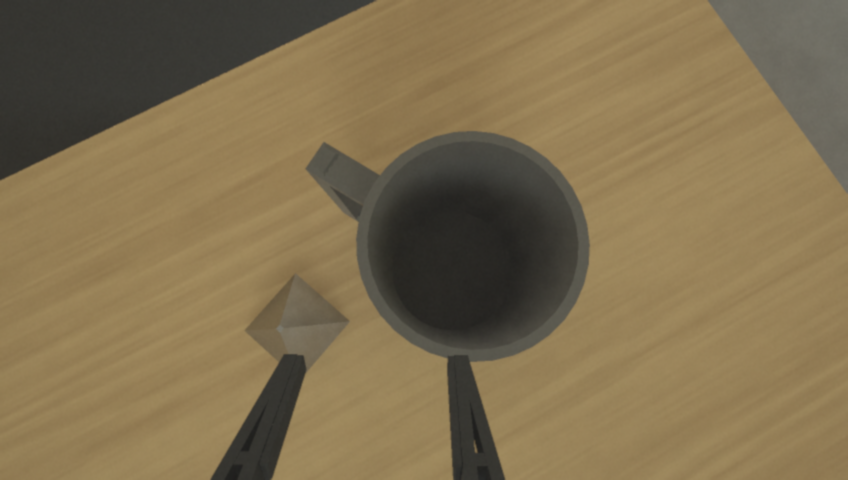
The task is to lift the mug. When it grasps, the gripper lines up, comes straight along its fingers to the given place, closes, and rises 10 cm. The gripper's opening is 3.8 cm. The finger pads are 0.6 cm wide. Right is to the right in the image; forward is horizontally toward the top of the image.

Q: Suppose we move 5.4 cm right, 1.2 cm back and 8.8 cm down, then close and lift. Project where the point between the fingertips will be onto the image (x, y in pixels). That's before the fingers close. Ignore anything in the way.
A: (512, 364)

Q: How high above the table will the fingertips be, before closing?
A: 2.9 cm

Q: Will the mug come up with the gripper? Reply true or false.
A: false

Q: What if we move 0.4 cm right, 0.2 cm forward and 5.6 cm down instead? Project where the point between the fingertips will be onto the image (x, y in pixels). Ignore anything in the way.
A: (401, 338)

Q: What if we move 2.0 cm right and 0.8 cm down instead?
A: (448, 358)

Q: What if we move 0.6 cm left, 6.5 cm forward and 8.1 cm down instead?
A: (386, 202)

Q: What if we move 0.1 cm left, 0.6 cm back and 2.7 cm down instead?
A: (383, 368)

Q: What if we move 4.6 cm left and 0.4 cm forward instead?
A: (204, 347)

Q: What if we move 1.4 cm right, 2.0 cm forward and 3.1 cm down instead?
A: (426, 292)

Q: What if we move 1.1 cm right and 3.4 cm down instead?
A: (419, 349)

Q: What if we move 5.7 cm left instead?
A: (163, 362)
